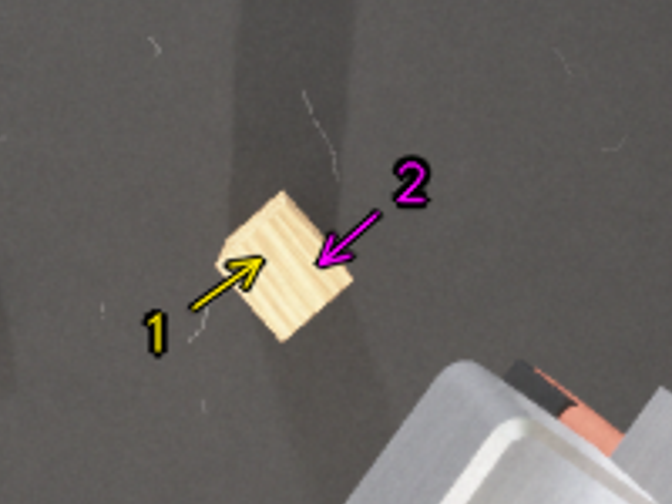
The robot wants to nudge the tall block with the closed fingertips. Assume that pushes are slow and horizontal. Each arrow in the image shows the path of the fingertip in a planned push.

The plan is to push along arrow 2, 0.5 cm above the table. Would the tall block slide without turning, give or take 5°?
No
